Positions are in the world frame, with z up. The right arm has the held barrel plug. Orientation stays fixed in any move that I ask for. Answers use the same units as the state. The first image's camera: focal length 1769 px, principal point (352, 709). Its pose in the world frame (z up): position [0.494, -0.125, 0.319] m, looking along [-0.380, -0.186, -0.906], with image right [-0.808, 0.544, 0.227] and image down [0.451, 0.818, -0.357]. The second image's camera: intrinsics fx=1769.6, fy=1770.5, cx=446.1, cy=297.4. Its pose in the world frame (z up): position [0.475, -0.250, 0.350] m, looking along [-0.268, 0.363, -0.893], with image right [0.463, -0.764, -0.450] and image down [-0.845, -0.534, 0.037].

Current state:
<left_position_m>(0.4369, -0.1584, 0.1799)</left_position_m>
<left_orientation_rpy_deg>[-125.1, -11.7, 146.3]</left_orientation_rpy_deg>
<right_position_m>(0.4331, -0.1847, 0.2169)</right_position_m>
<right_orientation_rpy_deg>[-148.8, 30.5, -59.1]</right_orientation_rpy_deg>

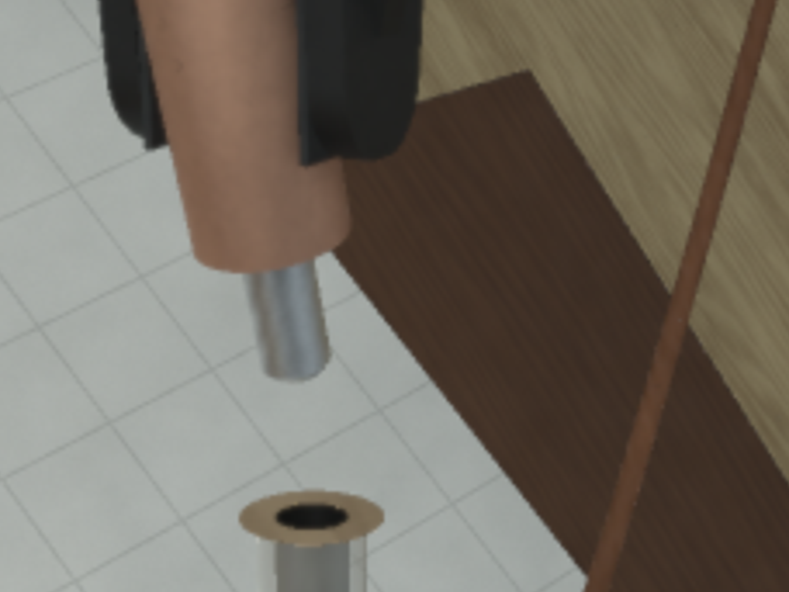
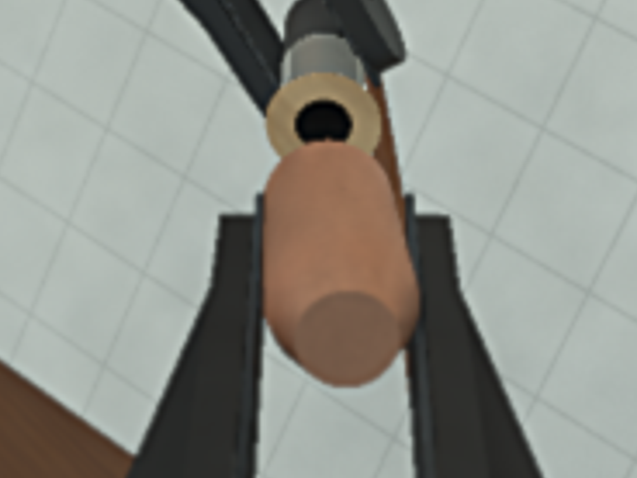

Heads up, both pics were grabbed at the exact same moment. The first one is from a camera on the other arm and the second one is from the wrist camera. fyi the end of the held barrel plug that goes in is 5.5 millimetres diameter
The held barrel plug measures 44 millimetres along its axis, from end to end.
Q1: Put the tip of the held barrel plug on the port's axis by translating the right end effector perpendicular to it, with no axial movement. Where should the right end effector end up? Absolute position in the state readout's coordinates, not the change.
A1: (0.4315, -0.1851, 0.2161)
